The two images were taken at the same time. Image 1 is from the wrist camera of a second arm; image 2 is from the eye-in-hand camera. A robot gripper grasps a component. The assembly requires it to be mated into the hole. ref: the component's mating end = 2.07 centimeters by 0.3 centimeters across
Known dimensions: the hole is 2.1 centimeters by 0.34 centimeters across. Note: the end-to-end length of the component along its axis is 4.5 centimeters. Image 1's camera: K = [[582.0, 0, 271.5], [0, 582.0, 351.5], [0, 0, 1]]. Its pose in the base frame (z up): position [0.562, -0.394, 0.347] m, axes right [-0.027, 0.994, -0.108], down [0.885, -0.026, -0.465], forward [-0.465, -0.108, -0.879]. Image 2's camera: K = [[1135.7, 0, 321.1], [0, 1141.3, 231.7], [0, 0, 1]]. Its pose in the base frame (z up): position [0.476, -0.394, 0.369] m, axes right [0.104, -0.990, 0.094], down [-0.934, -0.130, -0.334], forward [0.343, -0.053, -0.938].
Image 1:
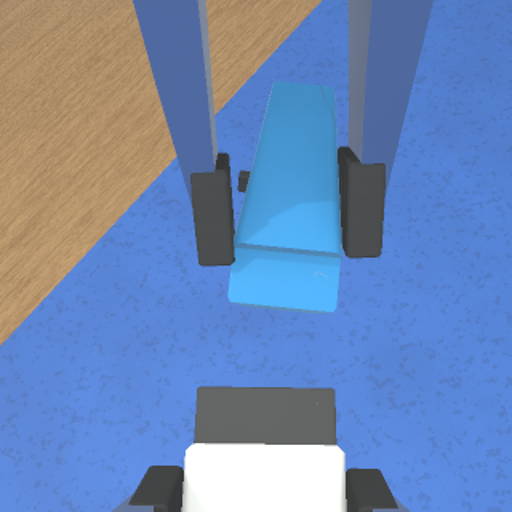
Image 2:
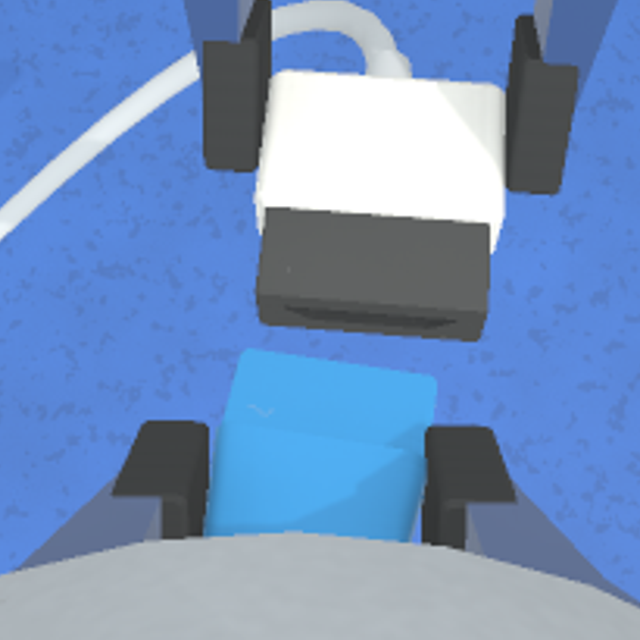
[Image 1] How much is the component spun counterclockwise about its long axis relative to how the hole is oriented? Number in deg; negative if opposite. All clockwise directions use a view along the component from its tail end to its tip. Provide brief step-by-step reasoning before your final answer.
Across its tip, its midline runs from (232, 303) to (330, 313)
Matched to the hole, that would run from (232, 304) to (331, 313)
So it's rolled about 1° counterclockwise
Answer: 1
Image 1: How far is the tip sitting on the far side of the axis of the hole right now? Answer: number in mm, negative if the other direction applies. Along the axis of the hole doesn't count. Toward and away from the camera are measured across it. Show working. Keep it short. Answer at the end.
Image 1: tip at (281, 308), hole at (266, 393)
Image 2: tip at (339, 369), hole at (369, 318)
Let g be the gap along the axis, d the offset away from image 1's camera, and s the offset to the right in image 1
s ≈ 2.8 mm
In image 1 it looks 16.2 mm out along the axis: 0.96 g - 0.27 d = 16.2
In image 2 it looks 5.5 mm out along the axis: 0.92 g + 0.4 d = 5.5
Solving: g = 12.6 mm, d = -15.2 mm
Answer: -15.2
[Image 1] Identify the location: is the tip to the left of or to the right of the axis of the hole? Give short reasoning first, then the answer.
Tip at (281, 308), hole at (266, 393)
Gap along the axis ≈ 12.6 mm
Pushed straight in, it lands at (281, 371)
Its miss has a component of 14.4 px right
Scale that way ≈ 5.11 px/mm
Offset = 14.4 / 5.11 = 2.8 mm
Answer: Right
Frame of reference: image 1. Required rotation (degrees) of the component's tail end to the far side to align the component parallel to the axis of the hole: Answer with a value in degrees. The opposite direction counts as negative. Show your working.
Tip at (281, 308)
30 mm back along its center line: (296, 161)
If it were straight, that would be at (282, 177)
The difference has a component of 19.0 px to the near side
At about 3.13 px/mm, that's 19.0 / 3.13 = 6.1 mm
Its tail end leans asin(6.1 / 30) = 12° that way, so its tip points to the far side
Answer: 12
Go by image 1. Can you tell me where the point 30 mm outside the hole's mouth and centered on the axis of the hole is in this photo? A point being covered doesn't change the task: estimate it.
(268, 265)
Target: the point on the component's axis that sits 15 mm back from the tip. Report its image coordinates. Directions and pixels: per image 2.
(313, 499)
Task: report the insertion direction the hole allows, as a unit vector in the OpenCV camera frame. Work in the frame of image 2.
[0.09, -0.88, 0.47]
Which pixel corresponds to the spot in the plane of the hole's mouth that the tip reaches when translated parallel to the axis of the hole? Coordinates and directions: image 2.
(348, 261)
